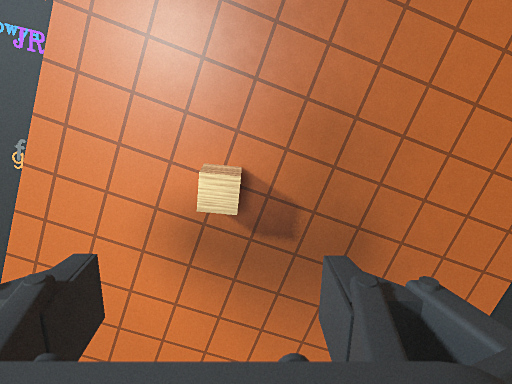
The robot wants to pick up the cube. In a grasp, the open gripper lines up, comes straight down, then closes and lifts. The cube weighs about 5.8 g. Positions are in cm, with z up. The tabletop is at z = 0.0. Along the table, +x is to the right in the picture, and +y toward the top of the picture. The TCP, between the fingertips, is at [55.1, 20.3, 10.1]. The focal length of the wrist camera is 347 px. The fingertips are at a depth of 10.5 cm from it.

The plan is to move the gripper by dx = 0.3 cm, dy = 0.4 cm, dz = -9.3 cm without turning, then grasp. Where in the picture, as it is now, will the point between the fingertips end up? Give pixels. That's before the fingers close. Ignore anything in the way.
[233, 188]

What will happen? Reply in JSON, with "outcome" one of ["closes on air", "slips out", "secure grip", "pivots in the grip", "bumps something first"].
{"outcome": "secure grip"}

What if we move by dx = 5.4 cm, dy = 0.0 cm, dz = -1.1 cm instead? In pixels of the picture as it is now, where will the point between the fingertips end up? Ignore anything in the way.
[377, 266]
